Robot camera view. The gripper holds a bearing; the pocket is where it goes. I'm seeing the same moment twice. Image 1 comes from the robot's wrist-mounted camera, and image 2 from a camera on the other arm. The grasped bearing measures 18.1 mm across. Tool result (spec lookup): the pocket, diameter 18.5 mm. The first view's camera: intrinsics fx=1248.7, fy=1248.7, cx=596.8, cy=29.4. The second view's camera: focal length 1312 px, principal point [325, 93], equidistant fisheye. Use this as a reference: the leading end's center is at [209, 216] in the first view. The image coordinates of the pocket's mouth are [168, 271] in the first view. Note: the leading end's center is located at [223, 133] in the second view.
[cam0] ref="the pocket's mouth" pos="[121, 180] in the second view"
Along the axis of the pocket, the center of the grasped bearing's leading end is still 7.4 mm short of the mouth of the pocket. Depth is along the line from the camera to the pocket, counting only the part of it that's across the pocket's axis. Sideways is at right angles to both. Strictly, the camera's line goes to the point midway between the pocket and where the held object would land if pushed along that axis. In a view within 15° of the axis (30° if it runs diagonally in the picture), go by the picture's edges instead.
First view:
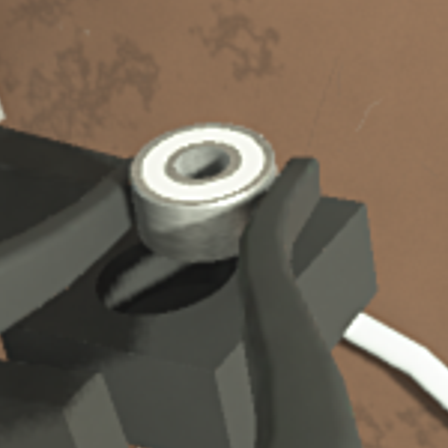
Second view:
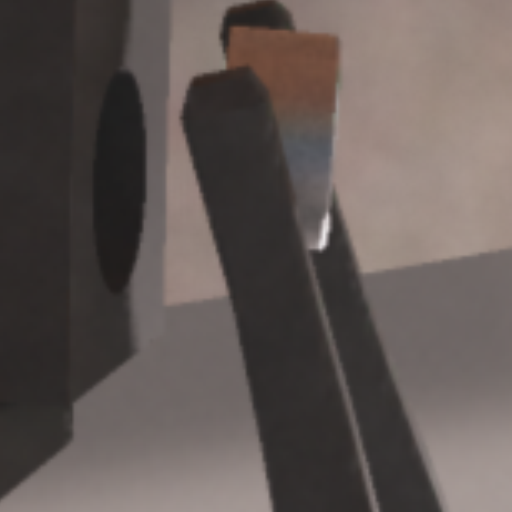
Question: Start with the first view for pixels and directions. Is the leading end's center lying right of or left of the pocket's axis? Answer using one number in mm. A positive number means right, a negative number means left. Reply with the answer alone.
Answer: 7
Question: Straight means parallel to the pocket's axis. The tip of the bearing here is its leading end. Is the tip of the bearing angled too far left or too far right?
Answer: Too far left
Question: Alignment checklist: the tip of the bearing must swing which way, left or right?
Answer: right
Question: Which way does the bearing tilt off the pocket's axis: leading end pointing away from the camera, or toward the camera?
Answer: Away
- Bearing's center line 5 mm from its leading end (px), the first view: [205, 186]
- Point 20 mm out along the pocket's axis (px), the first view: [139, 143]
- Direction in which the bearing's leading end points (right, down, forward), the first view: [-0.07, 0.85, 0.52]
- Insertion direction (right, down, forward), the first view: [0.04, 0.90, 0.44]
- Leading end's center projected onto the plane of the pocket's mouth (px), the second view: [137, 131]
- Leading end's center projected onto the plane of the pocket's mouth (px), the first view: [218, 261]
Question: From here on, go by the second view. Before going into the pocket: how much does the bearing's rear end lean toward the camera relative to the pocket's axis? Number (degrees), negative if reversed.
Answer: -7.6
